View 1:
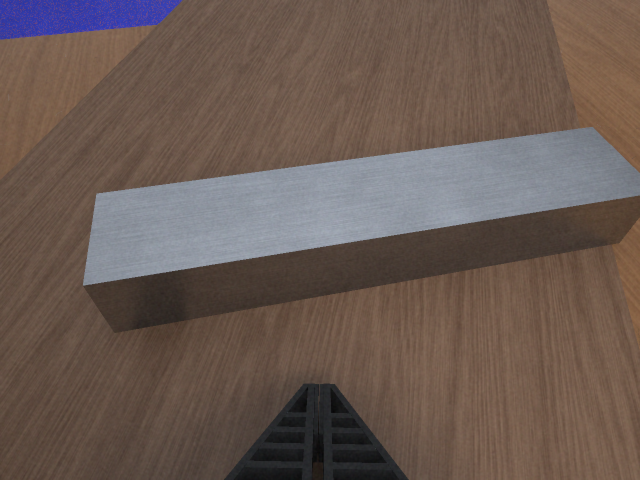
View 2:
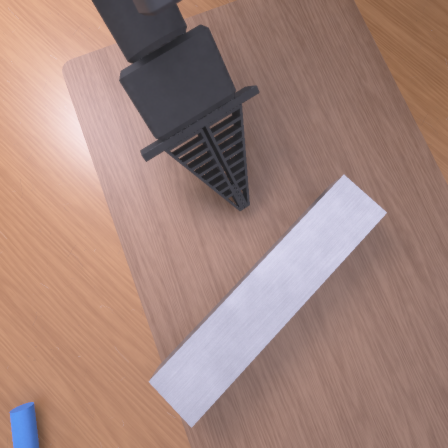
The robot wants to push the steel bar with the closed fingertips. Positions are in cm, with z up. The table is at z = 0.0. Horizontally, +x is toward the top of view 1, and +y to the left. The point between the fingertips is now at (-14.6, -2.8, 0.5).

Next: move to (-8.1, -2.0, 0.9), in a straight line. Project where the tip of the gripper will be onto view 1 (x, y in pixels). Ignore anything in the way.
(298, 241)

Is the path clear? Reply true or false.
false
